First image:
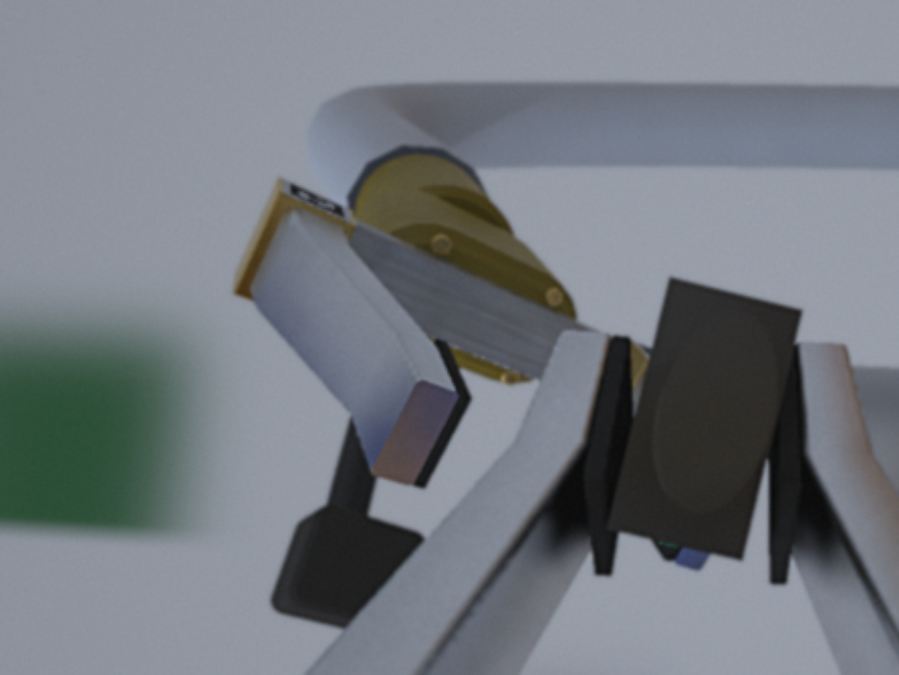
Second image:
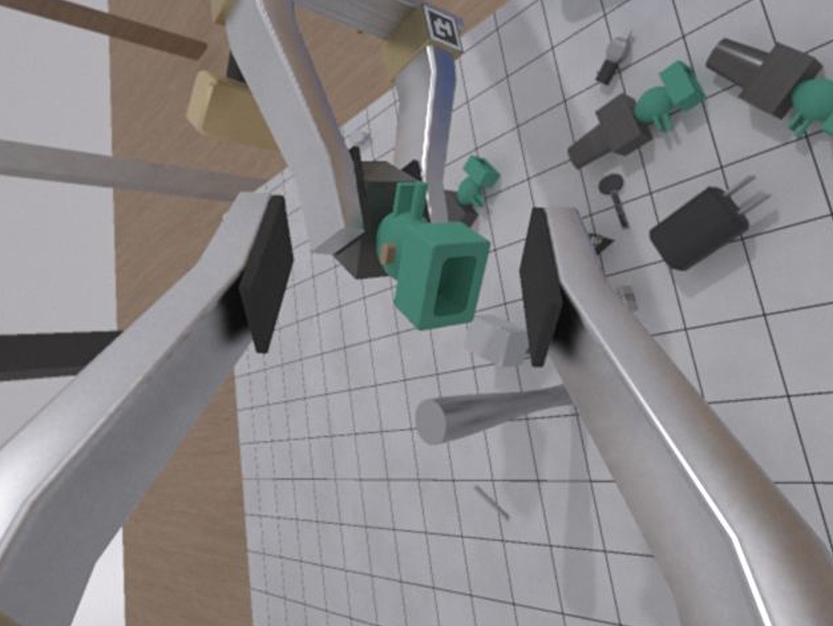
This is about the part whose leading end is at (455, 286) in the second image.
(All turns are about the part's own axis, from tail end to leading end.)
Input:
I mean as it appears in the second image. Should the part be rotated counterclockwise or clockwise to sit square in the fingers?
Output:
clockwise

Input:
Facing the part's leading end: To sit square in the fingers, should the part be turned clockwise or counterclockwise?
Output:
clockwise
